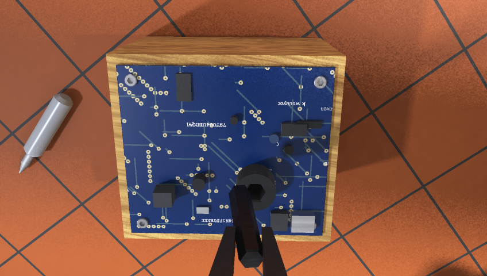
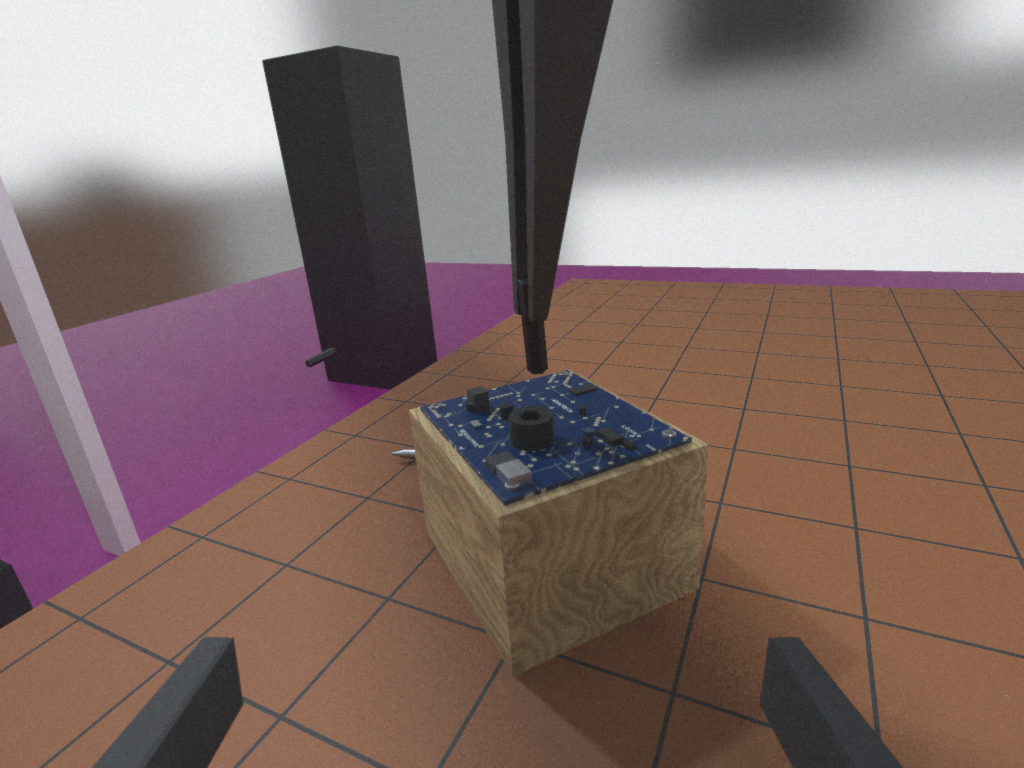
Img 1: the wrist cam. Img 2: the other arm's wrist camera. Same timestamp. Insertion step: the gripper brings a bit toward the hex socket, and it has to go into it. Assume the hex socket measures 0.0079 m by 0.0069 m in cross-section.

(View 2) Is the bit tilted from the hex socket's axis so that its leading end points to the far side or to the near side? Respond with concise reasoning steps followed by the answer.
If it were straight, the bit would be seen about 69° from end-on
It's seen about 60° from end-on
Its tail end leans 69 - 60 = 9° to the near side, so its leading end points to the far side
So: far side
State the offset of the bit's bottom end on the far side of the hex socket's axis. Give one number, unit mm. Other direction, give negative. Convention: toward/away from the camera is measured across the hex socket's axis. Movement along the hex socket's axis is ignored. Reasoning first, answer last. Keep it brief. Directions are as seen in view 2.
View 2: leading end at (537, 370), hex socket at (530, 415)
View 1: leading end at (239, 192), hex socket at (255, 192)
Let g be the gap along the axis, d the offset away from view 2's camera, and s the offset to the right in view 2
s ≈ 3.4 mm
In view 2 it looks 15.8 mm out along the axis: 0.9 g + 0.43 d = 15.8
In view 1 it looks -5.8 mm across the axis (right is positive): -0.88 d + 0.48 s = -5.8
Solving: g = 13.5 mm, d = 8.4 mm
So: 8.4
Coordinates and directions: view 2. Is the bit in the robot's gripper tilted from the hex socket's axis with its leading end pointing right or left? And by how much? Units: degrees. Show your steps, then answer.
Leading end at (537, 370)
10 mm back along its center line: (535, 345)
If it were straight, that would be at (536, 343)
The difference has a component of 1.1 px left
At about 2.86 px/mm, that's 1.1 / 2.86 = 0.4 mm
Its tail end leans asin(0.4 / 10) = 2° that way, so its leading end points right
So: 2 degrees right
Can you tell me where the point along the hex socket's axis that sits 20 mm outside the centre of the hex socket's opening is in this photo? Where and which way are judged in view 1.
(256, 219)
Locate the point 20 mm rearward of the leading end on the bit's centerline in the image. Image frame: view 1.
(245, 227)
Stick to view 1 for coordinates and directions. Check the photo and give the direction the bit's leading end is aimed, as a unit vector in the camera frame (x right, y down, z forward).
[-0.11, -0.43, 0.90]
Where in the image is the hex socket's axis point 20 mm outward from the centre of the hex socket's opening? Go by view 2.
(527, 361)
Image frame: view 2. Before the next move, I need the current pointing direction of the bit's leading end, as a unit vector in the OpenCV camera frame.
[0.11, 0.85, 0.52]
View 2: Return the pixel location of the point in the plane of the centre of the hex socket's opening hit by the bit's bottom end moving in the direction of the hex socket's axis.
(539, 404)
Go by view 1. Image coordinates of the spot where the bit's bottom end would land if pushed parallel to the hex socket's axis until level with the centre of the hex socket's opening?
(240, 176)
